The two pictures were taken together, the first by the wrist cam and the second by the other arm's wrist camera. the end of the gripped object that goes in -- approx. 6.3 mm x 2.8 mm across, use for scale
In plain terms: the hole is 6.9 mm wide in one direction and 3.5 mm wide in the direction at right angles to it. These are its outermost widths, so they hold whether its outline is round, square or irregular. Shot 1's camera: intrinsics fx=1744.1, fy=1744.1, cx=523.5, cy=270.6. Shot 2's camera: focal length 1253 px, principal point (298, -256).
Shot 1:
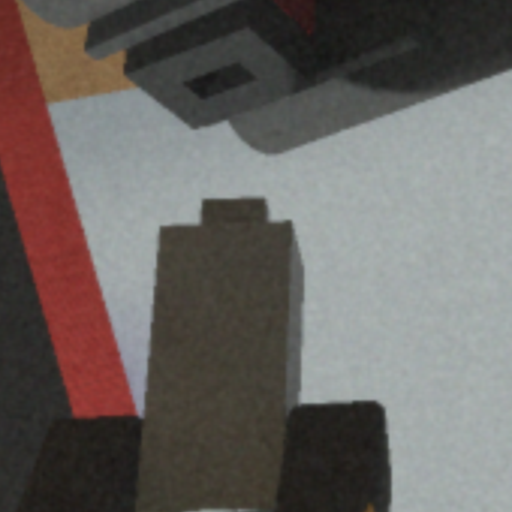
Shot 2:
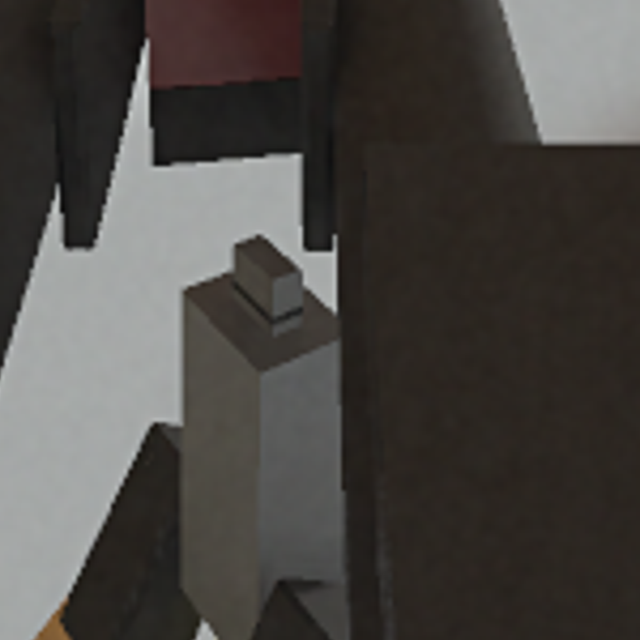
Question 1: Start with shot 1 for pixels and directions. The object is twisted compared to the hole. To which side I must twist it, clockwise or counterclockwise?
Counterclockwise

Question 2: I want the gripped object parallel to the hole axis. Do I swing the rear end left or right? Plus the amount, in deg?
1° right

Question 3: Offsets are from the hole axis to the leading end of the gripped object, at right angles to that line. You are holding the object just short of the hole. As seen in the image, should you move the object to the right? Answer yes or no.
No

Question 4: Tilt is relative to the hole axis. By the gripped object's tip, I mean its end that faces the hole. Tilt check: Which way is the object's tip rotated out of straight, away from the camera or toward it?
The tip is rotated 2° away from the camera.

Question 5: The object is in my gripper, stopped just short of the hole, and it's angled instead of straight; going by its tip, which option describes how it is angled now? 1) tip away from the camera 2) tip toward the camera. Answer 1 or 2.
1

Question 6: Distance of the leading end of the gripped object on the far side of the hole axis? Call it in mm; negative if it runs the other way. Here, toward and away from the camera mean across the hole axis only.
2.5
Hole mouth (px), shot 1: (220, 81)
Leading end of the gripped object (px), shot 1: (236, 205)
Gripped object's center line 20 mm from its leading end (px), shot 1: (225, 387)
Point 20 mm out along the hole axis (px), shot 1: (213, 254)
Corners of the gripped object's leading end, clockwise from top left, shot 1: (201, 199), (266, 196), (270, 212), (206, 214)
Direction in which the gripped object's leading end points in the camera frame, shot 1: [-0.04, -0.86, 0.51]
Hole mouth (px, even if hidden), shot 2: (222, 112)
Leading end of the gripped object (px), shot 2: (266, 256)
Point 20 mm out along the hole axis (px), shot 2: (230, 335)
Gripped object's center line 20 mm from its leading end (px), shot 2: (263, 469)
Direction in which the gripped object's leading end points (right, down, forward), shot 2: [0.02, -0.98, -0.19]
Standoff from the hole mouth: 13.0 mm
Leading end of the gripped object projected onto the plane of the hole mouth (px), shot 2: (262, 109)
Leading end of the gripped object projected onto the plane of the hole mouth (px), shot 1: (239, 96)

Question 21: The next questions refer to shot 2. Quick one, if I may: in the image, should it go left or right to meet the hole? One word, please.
left
